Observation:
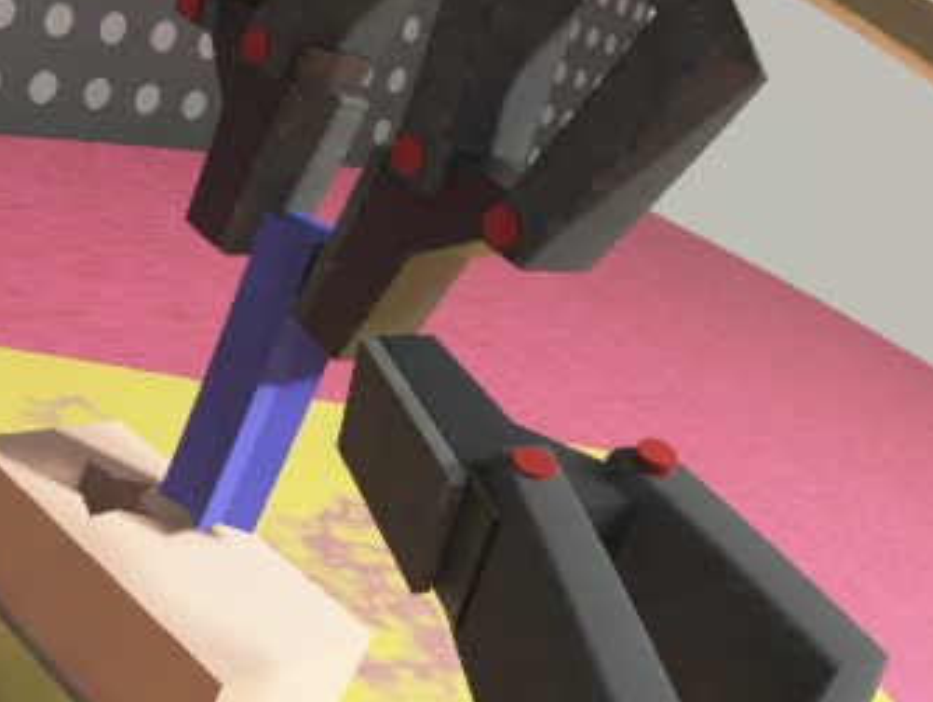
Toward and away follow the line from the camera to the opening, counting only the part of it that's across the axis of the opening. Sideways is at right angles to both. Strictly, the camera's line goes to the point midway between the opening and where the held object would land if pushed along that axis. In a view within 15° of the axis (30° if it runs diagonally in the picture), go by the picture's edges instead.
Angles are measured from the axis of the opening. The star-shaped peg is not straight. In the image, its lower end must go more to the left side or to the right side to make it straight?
right

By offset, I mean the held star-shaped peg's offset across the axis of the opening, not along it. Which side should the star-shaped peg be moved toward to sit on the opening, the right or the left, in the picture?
left
